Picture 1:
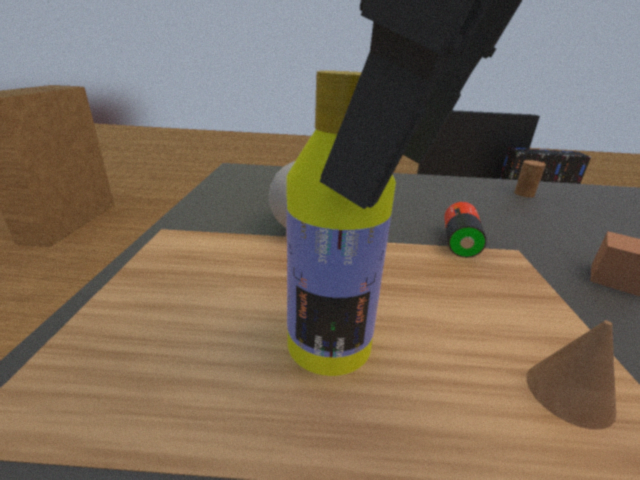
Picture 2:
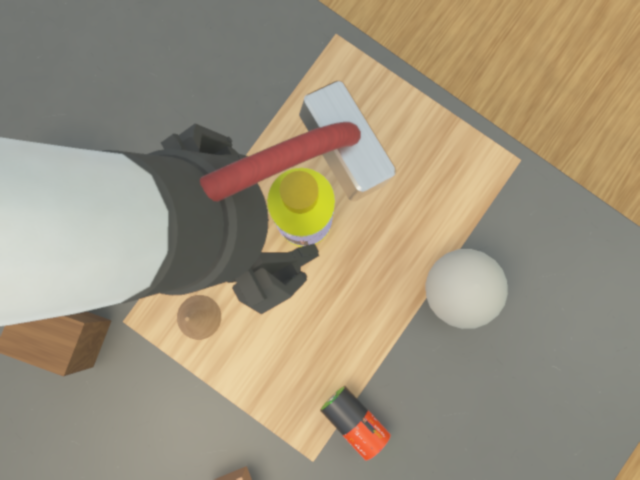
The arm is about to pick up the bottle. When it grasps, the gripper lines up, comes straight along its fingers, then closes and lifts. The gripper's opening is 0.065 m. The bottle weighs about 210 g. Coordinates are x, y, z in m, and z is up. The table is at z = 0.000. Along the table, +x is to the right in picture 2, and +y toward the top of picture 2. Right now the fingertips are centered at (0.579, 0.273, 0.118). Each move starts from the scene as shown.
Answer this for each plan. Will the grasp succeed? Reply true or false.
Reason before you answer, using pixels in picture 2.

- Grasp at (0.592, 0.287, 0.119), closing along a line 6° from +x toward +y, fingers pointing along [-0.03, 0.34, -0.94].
Open fingertips: (257, 199) and (340, 191)
Their height above the table: 0.119 m
Way in: clear.
The fingers overlap it by 0.042 m from their tips.
Width at the pads: 0.044 m
Once gripped, the pads press on it about 35° from head-on.
Weight: about 210 g
Center of mass: (302, 209)
The pads can hold that.
Answer: true

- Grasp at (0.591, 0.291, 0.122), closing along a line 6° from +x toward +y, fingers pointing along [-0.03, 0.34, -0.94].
Open fingertips: (255, 194) and (338, 186)
Their height above the table: 0.122 m
Way in: clear.
The fingers overlap it by 0.041 m from their tips.
Width at the pads: 0.043 m
Once gripped, the pads press on it about 30° from head-on.
Weight: about 210 g
Center of mass: (302, 209)
The pads can hold that.
Answer: true

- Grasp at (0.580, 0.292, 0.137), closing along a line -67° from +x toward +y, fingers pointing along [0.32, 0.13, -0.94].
Open fingertips: (265, 146) and (298, 224)
Their height above the table: 0.137 m
Way in: clear.
The fingers overlap it by 0.021 m from their tips.
Width at the pads: 0.028 m
Once gripped, the pads press on it about 10° from head-on.
Weight: about 210 g
Center of mass: (302, 209)
The pads can hold that.
Answer: true

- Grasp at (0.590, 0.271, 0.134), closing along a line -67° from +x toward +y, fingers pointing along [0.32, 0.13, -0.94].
Open fingertips: (278, 174) and (311, 253)
Their height above the table: 0.134 m
Way in: clear.
The fingers overlap it by 0.024 m from their tips.
Width at the pads: 0.028 m
Once gripped, the pads press on it about 5° from head-on.
Weight: about 210 g
Center of mass: (302, 209)
The pads can hold that.
Answer: true

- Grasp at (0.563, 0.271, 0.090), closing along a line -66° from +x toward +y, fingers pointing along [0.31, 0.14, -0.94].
Open fingertips: (249, 186) and (280, 257)
Their height above the table: 0.090 m
Way in: clear.
The fingers overlap it by 0.009 m from their tips.
They only catch its edge, so the first finger pushes it aside.
Answer: false
